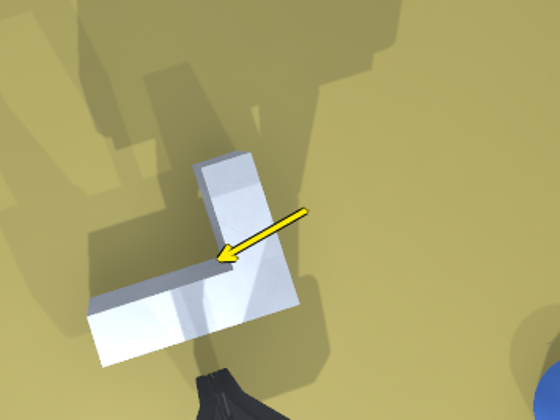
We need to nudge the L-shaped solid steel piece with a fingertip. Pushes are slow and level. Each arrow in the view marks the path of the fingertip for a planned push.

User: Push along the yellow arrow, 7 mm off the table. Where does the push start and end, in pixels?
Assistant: From [304, 211] to [220, 258]

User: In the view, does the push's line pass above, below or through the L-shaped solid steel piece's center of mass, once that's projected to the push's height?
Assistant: Through it

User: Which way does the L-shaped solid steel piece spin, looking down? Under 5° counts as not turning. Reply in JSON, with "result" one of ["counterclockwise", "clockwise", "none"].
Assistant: {"result": "none"}
